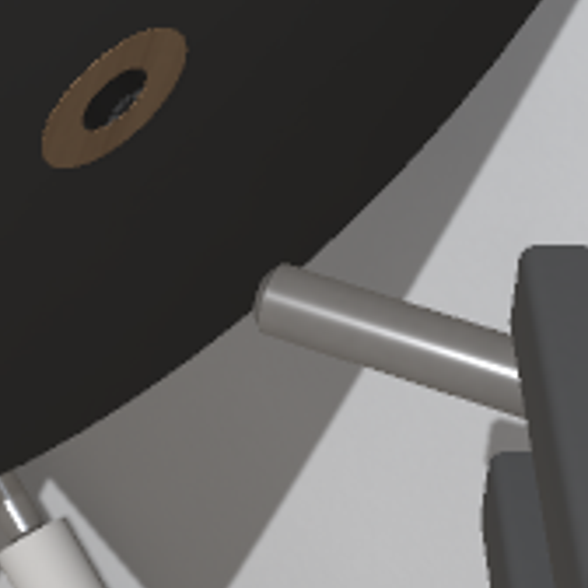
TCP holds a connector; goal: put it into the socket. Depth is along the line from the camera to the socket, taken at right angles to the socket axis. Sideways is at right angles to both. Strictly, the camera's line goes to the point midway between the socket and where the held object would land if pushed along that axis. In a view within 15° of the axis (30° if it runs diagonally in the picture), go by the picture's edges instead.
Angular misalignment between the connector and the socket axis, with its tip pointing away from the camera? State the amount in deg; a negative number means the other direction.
0
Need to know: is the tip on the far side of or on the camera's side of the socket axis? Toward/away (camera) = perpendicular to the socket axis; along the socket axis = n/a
Far side
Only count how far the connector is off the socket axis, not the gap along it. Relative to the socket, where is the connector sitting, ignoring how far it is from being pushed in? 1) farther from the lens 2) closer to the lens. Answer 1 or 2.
1
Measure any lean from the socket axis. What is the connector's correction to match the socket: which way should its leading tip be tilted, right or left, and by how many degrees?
Right, 28 degrees
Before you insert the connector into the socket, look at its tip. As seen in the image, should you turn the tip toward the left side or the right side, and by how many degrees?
The right side, 28 degrees
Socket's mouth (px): (114, 99)
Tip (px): (264, 295)
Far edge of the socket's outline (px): (126, 111)
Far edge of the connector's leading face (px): (270, 301)
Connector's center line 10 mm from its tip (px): (436, 350)
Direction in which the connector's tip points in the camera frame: [-0.88, -0.31, 0.37]
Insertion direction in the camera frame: [-0.61, -0.70, 0.36]
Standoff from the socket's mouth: 13.0 mm
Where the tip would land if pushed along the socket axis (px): (115, 135)
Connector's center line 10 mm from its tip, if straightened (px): (386, 426)
